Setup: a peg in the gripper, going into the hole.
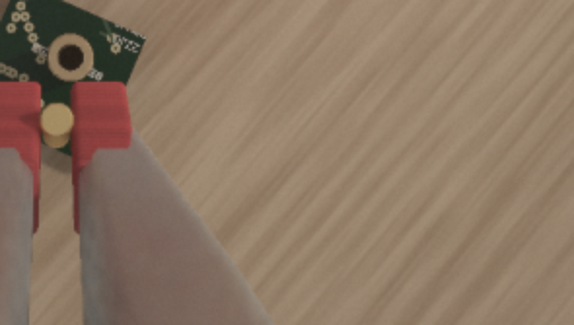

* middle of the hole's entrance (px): [70, 57]
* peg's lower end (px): [56, 134]
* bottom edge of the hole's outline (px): [70, 70]
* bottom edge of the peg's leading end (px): [56, 148]
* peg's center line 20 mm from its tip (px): [56, 125]
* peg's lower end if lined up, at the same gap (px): [62, 51]
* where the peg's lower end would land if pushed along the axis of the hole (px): [65, 122]
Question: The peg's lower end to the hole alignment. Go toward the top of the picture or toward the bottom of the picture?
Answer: up
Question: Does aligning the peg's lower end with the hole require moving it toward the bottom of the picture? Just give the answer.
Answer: no
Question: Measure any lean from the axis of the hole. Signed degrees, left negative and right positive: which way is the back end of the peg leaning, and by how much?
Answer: +2°
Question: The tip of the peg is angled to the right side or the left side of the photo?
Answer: It is angled to the left side.
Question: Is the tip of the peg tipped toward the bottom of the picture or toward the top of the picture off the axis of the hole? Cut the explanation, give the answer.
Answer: down
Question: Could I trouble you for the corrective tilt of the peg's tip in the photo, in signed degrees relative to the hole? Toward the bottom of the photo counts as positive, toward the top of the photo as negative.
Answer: -6°
